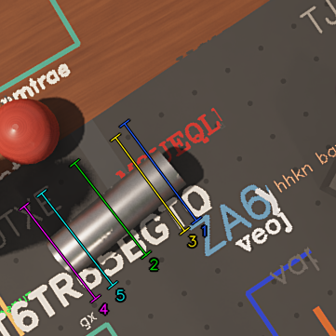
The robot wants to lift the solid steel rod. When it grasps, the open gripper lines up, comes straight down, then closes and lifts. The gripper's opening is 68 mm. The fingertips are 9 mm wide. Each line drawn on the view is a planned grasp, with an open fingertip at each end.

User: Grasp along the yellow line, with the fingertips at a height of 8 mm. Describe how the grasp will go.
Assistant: It's held firmly, and lifts cleanly.
